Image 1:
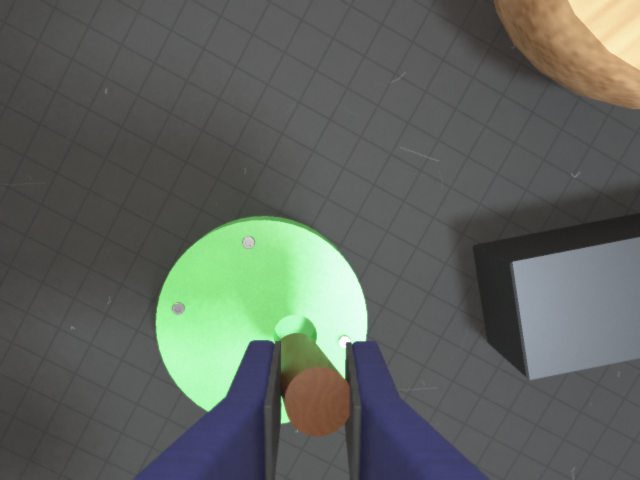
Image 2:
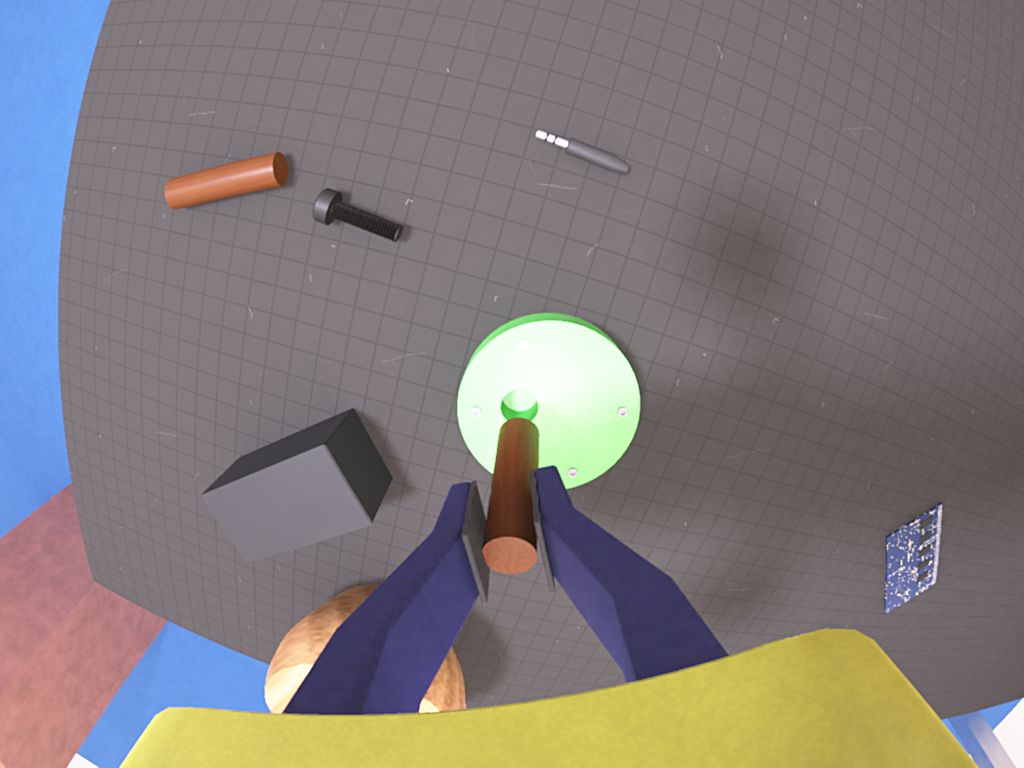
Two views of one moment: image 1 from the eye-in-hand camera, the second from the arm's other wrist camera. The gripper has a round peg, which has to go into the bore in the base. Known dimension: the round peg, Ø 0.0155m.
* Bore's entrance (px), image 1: (295, 336)
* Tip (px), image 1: (296, 356)
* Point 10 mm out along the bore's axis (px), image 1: (295, 344)
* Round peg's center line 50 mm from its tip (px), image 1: (313, 391)
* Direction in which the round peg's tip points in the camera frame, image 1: [-0.11, 0.04, 0.99]
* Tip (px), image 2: (519, 434)
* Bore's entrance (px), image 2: (519, 407)
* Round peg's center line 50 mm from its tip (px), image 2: (511, 529)
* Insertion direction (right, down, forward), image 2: [0.02, -0.32, 0.95]
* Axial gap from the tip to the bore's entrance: 26.0 mm
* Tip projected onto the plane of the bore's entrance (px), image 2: (519, 409)
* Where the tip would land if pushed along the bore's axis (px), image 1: (295, 334)
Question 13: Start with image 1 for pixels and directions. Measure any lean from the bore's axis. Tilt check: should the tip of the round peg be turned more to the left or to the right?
right
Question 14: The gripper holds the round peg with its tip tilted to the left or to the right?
The tip is tilted to the left.
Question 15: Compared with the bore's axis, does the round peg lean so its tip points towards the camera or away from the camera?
Away
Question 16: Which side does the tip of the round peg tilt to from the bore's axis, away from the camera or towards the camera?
Away
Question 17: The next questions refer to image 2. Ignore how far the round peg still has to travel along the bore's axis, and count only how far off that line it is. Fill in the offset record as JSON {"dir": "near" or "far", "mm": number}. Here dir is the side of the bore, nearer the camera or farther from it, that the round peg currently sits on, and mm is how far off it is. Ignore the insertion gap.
{"dir": "far", "mm": 0.7}
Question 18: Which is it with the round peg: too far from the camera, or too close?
Too far from the camera, 0.7 mm.
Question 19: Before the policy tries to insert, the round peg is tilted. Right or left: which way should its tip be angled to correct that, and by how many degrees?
Left, 2 degrees
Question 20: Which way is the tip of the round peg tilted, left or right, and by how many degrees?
Right, 2 degrees
